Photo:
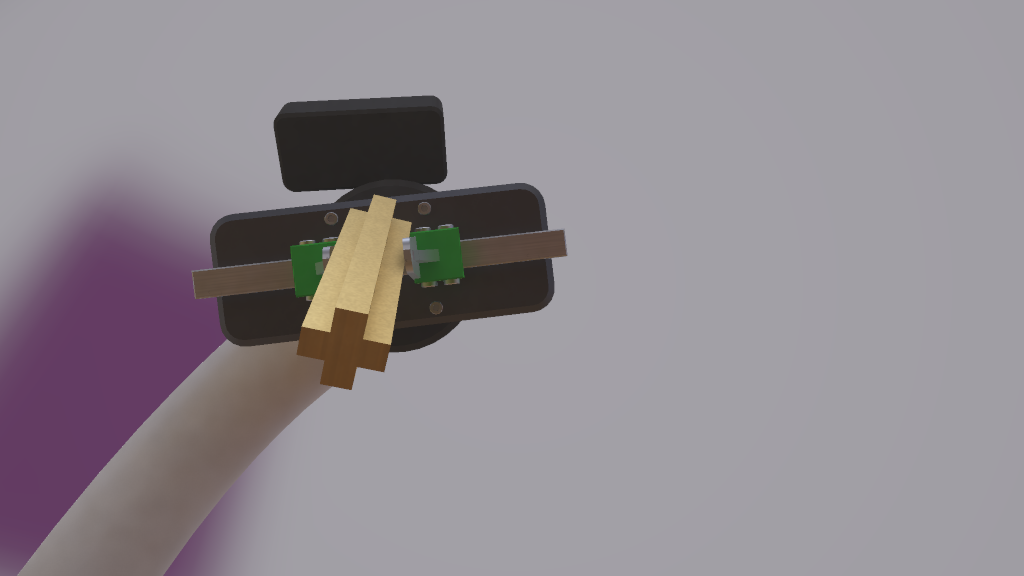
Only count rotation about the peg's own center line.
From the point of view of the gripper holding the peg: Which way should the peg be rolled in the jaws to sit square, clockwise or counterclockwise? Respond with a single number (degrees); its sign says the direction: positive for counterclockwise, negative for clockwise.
-19.9
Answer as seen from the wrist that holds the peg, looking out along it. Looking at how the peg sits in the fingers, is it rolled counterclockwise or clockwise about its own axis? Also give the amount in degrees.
counterclockwise, 19.9 deg
